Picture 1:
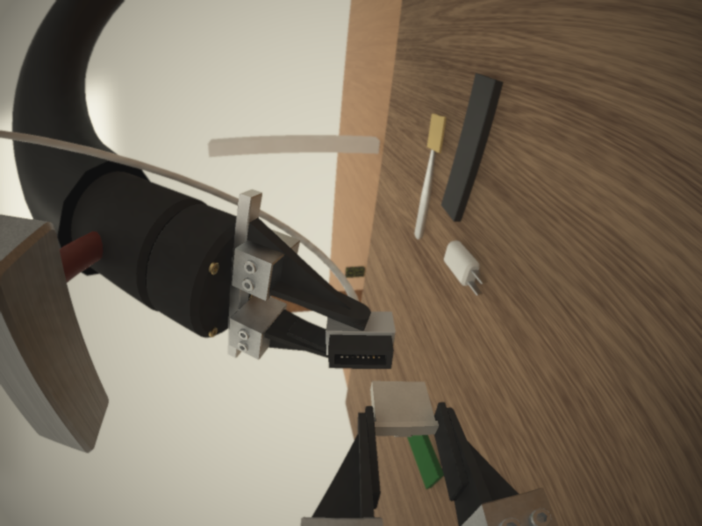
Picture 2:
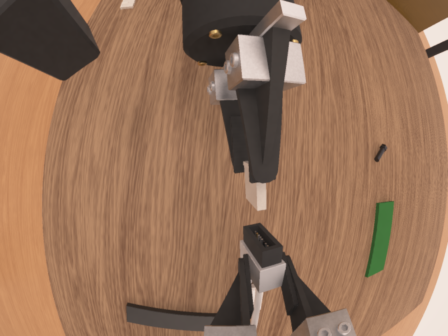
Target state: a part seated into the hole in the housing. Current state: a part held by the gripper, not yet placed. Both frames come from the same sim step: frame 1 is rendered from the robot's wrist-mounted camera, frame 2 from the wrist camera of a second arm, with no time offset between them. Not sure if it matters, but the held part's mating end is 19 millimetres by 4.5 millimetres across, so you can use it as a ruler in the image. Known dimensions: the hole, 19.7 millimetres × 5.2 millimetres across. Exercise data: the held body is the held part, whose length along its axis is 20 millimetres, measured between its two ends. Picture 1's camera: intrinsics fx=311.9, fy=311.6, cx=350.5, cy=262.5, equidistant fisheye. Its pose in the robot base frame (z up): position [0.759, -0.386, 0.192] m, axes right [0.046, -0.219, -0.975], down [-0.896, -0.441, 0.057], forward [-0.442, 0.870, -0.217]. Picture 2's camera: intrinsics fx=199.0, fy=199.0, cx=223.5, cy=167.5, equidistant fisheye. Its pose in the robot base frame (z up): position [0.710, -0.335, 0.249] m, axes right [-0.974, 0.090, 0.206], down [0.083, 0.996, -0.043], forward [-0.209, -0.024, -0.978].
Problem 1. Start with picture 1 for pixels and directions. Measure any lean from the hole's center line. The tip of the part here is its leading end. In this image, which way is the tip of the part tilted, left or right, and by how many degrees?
Left, 2 degrees
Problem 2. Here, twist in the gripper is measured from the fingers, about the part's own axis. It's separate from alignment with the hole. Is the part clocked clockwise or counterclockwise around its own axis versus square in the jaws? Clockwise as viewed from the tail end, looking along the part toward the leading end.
Clockwise
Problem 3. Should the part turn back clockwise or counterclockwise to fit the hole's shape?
counterclockwise
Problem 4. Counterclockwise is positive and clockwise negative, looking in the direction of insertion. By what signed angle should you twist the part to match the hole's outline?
+4°
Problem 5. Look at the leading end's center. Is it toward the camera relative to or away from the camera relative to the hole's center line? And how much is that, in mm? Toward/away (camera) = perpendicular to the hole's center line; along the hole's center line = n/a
Away, 4 mm
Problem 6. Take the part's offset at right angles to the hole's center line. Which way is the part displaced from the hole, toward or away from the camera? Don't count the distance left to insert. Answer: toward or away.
away
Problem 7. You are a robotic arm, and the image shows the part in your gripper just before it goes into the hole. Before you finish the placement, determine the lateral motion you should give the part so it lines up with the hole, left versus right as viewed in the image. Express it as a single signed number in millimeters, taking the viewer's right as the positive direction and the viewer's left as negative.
-13 mm
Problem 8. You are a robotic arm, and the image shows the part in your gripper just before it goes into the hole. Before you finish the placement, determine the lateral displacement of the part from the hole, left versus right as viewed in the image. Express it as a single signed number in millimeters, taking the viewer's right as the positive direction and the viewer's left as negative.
+13 mm
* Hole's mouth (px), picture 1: (360, 359)
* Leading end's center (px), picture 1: (397, 385)
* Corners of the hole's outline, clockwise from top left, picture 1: (334, 354), (387, 354), (386, 364), (334, 364)
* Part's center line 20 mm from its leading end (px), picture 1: (405, 430)
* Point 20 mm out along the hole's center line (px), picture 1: (361, 400)
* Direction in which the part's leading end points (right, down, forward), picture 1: [-0.02, -0.42, 0.91]
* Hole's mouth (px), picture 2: (261, 235)
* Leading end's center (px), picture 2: (255, 203)
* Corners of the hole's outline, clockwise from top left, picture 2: (248, 227), (258, 225), (276, 244), (265, 247)
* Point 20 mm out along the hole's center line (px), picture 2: (261, 195)
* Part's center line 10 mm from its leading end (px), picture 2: (254, 184)
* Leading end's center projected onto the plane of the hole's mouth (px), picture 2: (255, 222)
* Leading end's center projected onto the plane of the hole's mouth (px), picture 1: (394, 364)
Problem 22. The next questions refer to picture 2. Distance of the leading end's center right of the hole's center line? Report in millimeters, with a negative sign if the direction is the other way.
-3
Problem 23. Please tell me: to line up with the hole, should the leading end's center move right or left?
Right
